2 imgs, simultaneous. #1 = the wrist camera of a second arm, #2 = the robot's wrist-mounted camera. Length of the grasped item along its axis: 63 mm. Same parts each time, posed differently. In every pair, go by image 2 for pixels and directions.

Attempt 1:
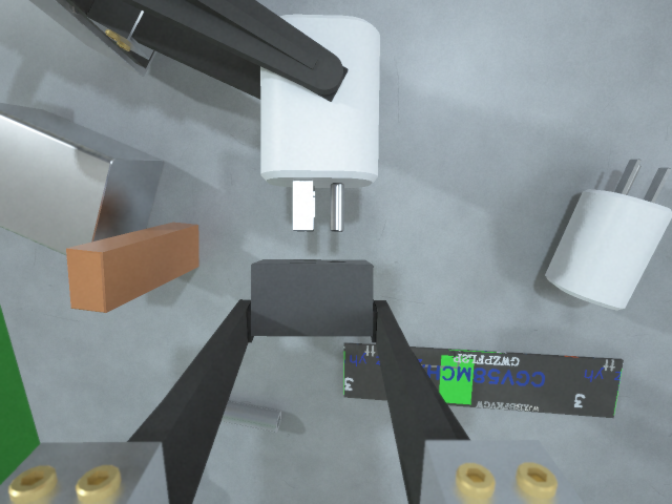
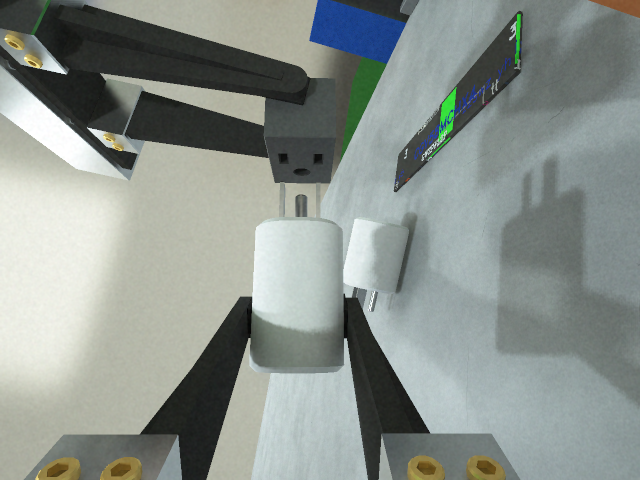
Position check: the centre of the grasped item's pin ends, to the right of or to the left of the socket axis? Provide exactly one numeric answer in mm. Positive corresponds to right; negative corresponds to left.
0.0

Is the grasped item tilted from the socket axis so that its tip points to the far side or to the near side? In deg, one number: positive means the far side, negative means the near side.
0

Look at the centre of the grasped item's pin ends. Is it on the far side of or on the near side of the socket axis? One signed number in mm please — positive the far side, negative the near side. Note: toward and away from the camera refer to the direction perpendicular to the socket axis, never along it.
0.0

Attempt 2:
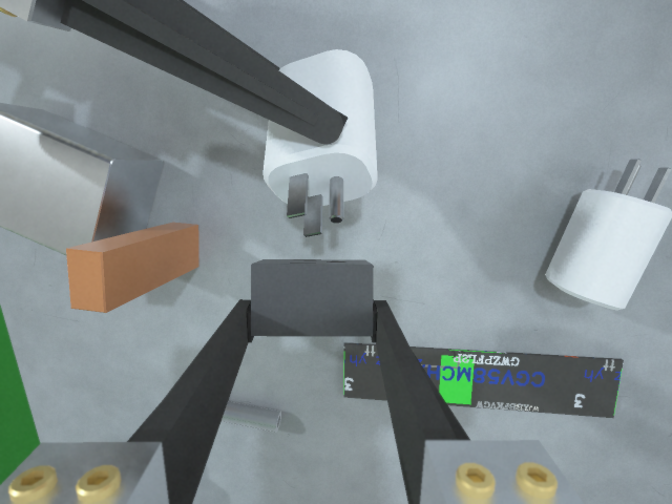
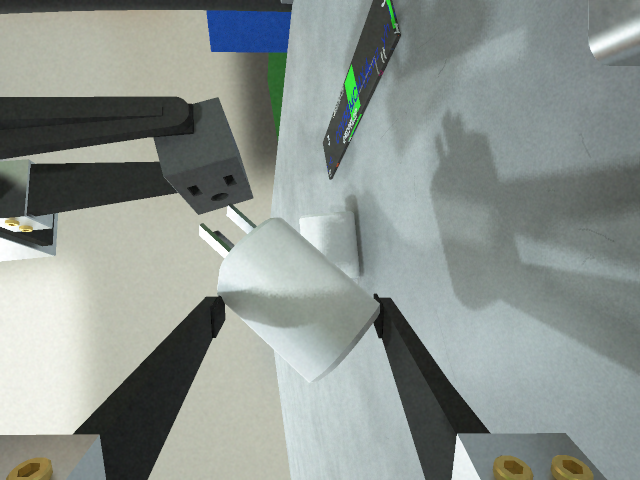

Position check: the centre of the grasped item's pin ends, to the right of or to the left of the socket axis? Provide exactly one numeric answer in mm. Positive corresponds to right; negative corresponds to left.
-4.1

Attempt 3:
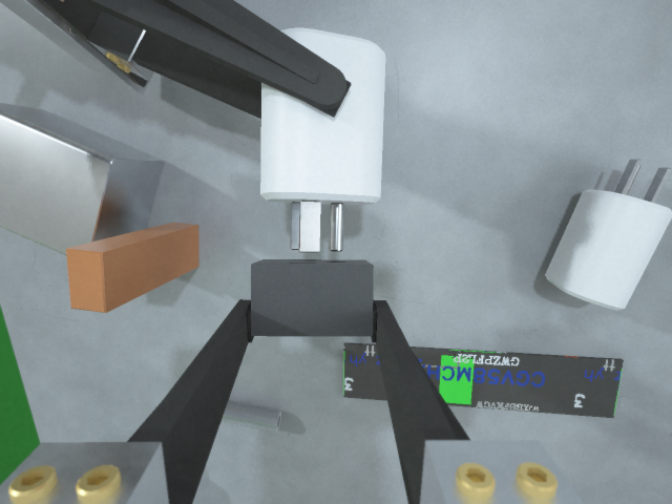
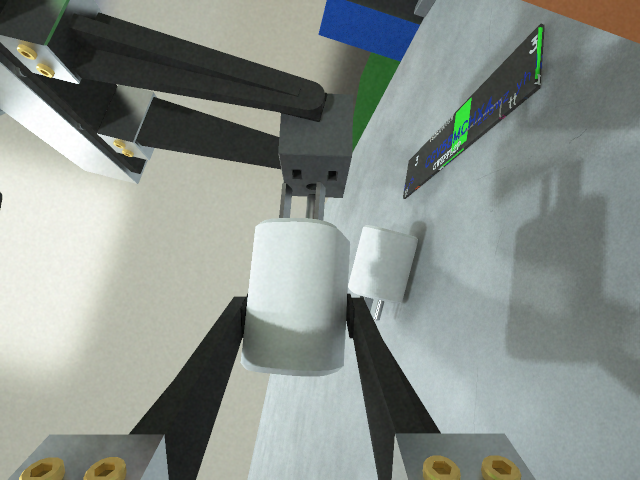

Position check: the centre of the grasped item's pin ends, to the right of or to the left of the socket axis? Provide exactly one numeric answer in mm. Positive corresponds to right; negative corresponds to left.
-2.1

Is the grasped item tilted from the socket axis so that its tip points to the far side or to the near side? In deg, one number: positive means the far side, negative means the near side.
-1

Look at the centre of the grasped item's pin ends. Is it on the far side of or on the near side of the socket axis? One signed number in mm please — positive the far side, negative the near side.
0.1

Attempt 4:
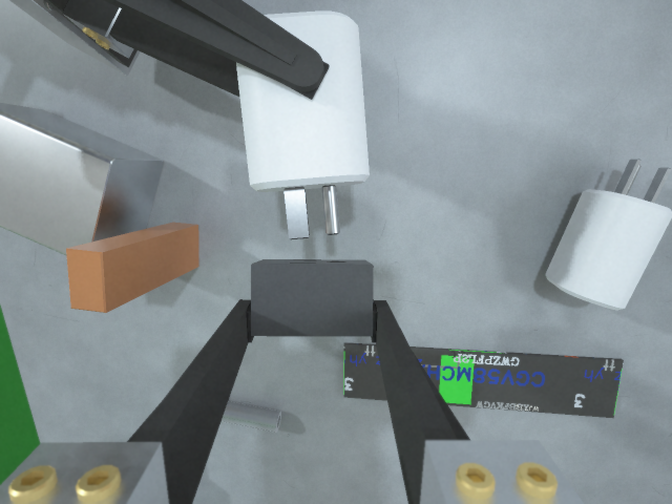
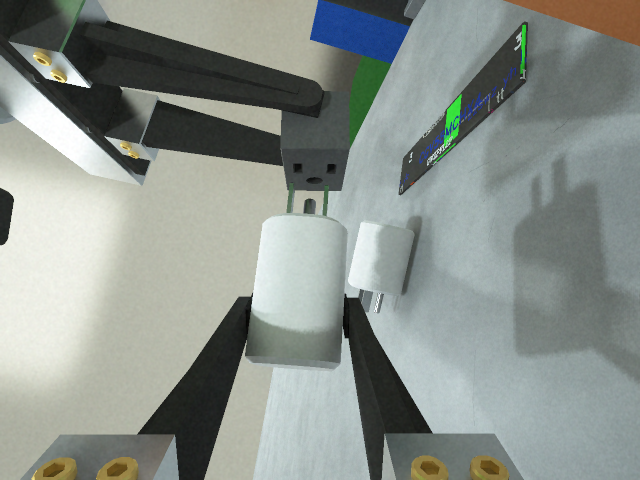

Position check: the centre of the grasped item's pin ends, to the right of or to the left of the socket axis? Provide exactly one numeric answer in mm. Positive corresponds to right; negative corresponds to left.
-1.7

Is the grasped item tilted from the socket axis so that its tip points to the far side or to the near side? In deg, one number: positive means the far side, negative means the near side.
6

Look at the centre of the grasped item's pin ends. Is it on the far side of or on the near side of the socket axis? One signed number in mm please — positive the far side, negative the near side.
-1.3
